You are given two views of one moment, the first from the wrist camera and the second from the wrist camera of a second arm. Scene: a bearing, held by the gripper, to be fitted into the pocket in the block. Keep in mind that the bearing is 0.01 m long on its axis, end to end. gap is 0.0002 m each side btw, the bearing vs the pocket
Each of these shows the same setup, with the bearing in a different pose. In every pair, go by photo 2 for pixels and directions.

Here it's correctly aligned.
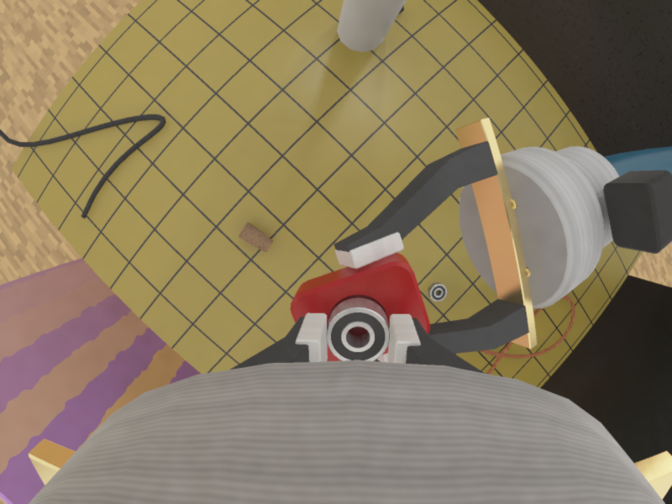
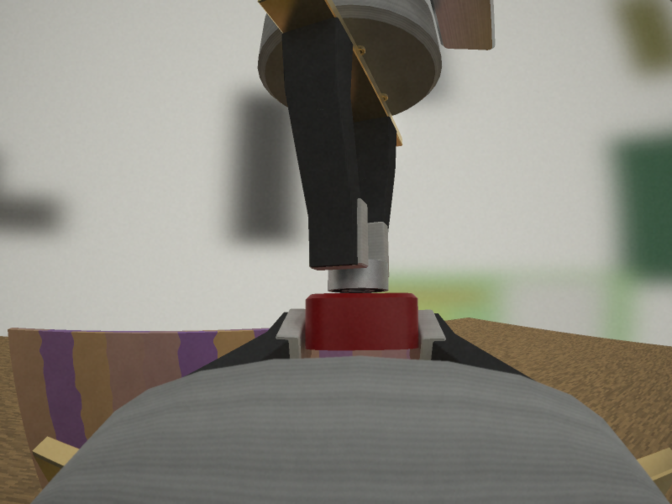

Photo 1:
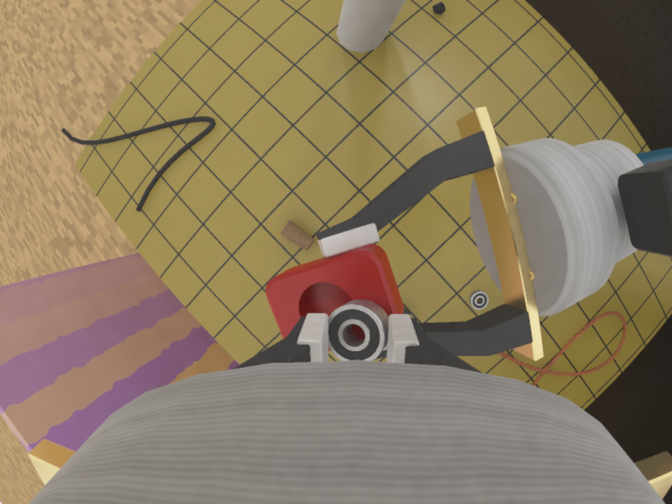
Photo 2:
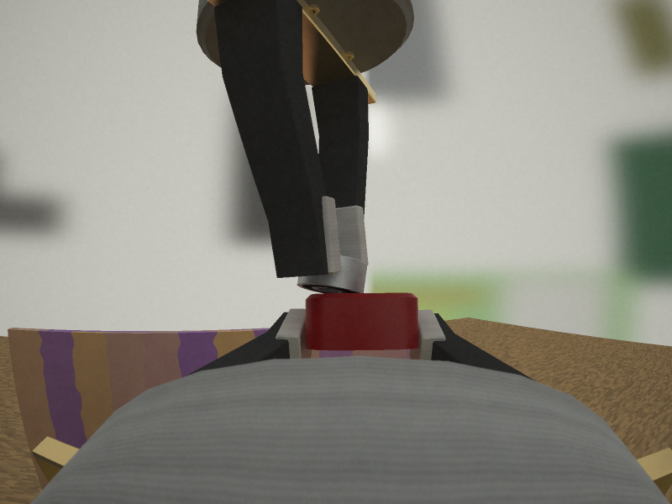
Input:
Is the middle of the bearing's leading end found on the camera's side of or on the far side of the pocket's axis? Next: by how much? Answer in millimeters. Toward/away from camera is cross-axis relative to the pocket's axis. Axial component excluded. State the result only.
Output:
Camera's side, 11 mm

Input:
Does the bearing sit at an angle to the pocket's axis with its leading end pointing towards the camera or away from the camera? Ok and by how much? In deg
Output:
Towards, 3 degrees

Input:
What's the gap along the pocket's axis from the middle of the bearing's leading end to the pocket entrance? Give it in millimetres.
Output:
2 mm

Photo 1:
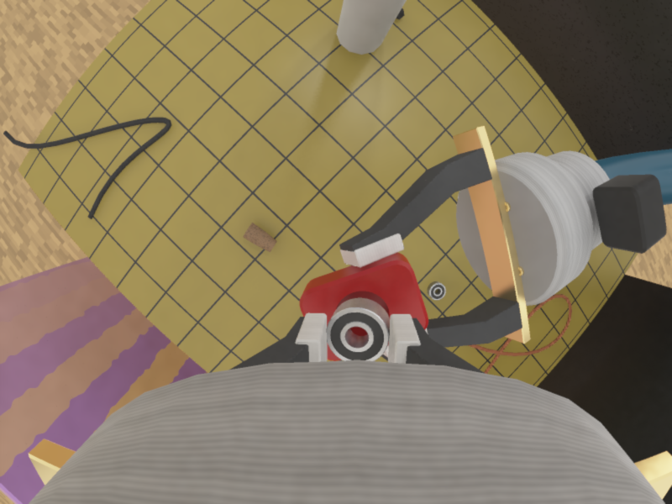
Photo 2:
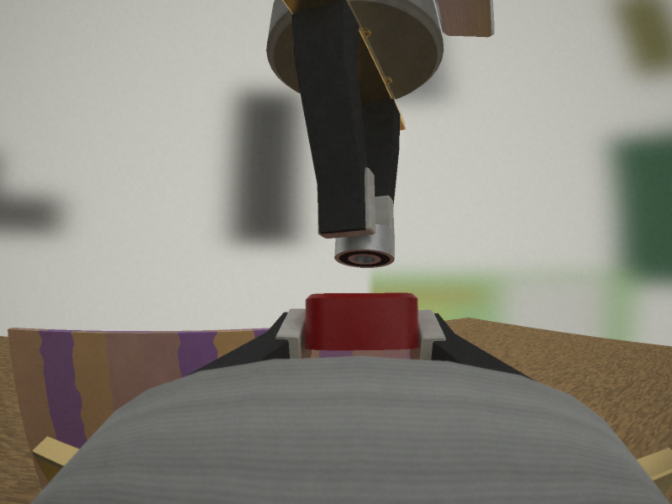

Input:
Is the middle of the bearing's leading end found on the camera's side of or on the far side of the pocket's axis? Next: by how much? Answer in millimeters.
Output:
0 mm

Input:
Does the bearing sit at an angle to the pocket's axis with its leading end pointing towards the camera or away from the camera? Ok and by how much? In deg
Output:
Towards, 8 degrees

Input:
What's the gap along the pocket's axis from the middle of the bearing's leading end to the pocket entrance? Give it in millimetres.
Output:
14 mm

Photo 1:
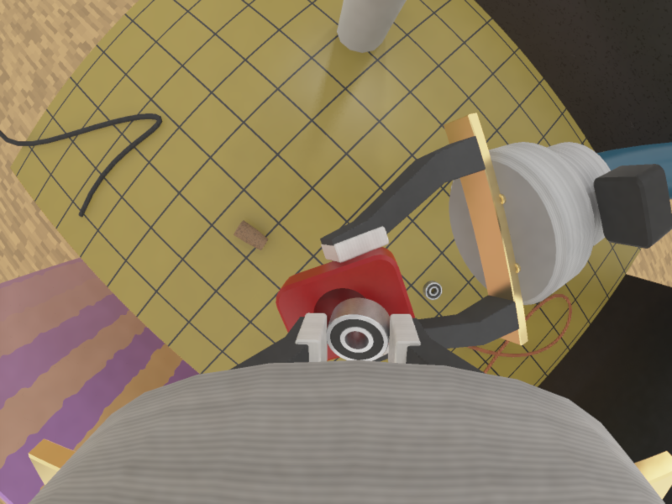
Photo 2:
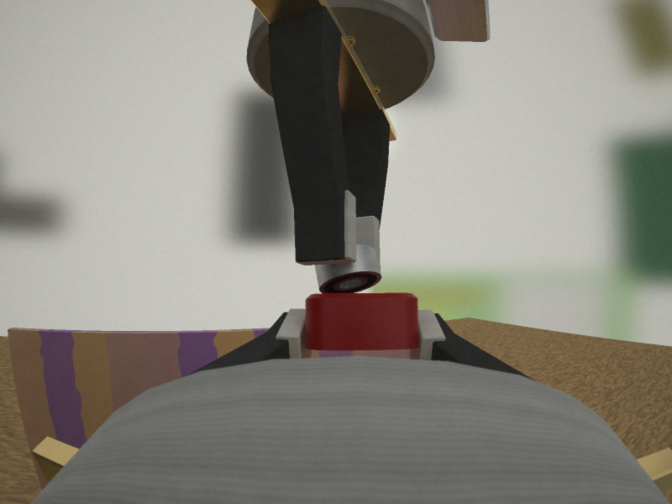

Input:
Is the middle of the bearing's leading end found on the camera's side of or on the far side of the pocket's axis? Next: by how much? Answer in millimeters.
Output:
Camera's side, 6 mm

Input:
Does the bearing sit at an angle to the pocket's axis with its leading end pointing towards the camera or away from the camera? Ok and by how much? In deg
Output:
Towards, 13 degrees

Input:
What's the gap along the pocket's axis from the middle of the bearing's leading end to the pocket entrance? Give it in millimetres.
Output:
4 mm
